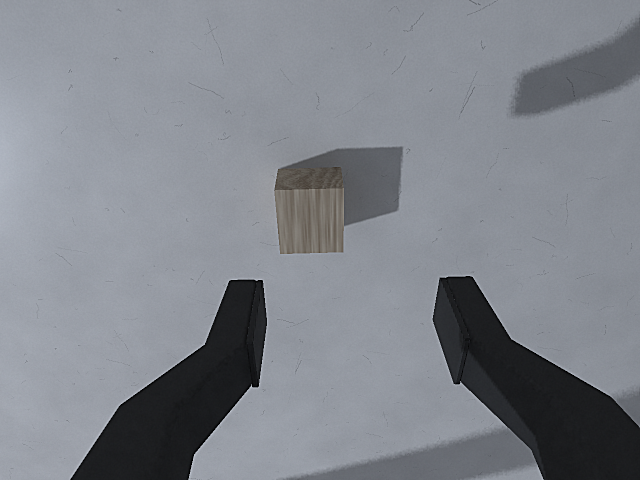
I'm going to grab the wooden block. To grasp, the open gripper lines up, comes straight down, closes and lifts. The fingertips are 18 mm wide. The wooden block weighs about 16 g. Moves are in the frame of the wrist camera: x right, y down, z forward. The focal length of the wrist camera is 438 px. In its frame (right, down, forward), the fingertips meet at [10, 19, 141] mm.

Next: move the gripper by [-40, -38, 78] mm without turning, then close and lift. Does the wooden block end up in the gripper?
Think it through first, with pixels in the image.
Open fingertips: [204, 204] and [314, 202]
Their height above the table: 7 mm
Way in: a finger hits the wooden block at [317, 202].
Answer: No

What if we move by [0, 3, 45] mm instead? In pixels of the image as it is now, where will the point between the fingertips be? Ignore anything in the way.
[343, 292]

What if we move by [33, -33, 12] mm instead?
[441, 202]

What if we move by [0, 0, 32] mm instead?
[344, 288]

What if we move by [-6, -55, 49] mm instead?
[329, 158]
